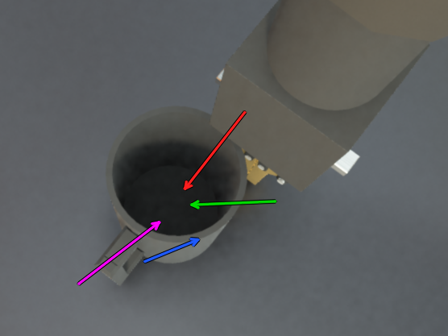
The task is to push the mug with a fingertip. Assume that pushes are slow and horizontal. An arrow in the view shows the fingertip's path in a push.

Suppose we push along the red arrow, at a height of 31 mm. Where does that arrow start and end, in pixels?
From (244, 112) to (185, 188)

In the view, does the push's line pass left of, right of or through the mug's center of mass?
Through it

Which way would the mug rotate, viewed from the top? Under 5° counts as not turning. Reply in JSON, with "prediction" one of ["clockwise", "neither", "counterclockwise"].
{"prediction": "neither"}
